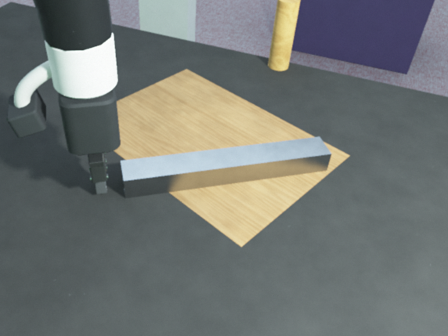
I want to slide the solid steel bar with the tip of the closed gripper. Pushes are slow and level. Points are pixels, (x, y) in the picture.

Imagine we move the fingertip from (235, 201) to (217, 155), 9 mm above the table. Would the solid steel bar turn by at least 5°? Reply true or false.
true
